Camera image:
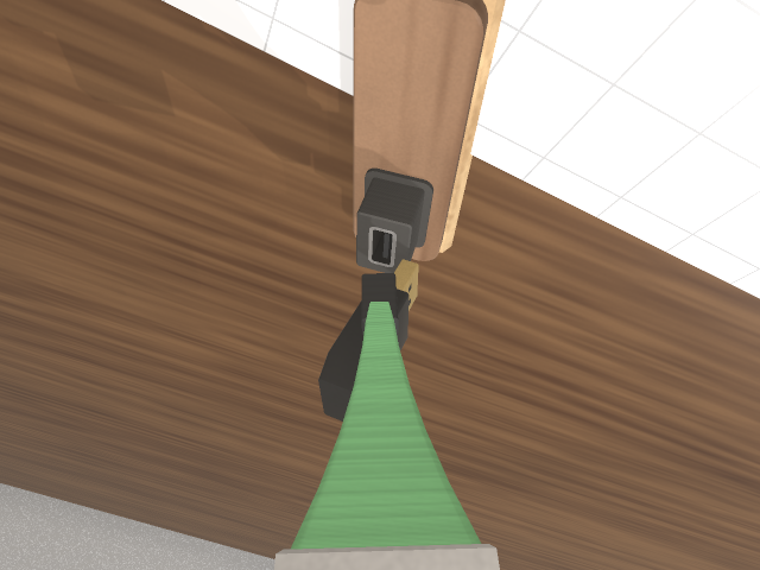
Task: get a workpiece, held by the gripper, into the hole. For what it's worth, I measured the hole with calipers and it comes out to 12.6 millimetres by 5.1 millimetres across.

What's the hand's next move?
Tilt the workpiece's tail end 9° to the right and 6° further from the camera, pivoting on its tip. Roll it 6° clockwise, as seen from its tail end. Shift the workpiece 9 mm to the left and 4 mm nearer to the camera. Then slide it straight in.
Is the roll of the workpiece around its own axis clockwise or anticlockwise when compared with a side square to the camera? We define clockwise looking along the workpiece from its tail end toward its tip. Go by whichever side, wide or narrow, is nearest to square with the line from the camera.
anticlockwise
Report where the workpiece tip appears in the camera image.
(410, 277)
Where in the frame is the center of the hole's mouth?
(381, 247)
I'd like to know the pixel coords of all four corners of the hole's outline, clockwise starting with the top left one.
(373, 229), (393, 234), (390, 265), (371, 260)
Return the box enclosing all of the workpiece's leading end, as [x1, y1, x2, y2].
[401, 258, 419, 295]
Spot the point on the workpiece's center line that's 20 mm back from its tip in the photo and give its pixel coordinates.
(377, 333)
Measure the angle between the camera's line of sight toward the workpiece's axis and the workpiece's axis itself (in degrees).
49
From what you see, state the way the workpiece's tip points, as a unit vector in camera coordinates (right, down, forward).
[0.41, -0.66, 0.63]
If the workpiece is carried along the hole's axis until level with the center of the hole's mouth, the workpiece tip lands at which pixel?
(412, 269)
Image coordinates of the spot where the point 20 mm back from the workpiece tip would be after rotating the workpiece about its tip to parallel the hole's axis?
(388, 342)
